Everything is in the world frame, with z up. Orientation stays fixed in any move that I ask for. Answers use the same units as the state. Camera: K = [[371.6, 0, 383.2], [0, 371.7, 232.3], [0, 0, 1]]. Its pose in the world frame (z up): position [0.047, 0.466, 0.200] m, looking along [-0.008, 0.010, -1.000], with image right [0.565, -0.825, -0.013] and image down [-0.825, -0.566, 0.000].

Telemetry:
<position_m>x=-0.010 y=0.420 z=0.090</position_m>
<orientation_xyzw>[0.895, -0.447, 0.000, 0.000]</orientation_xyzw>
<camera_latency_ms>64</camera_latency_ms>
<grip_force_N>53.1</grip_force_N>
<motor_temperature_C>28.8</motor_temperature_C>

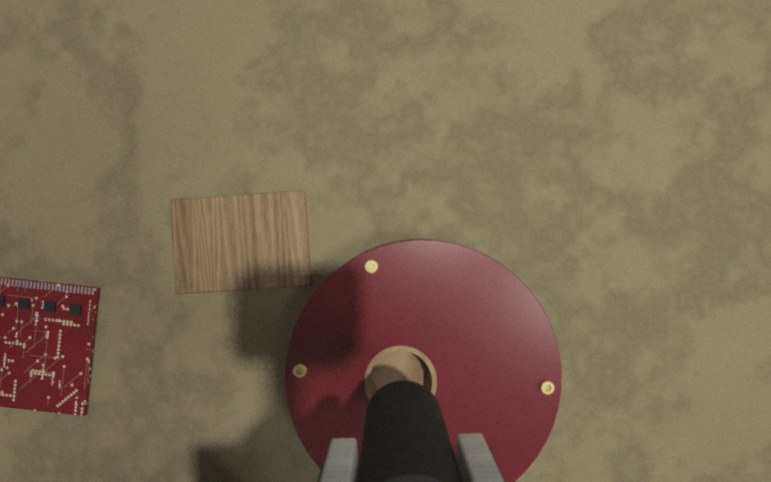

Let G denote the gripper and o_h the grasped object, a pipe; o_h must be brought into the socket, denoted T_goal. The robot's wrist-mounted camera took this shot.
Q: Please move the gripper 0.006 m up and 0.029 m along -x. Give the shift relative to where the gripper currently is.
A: x=-0.029 y=0.000 z=0.006
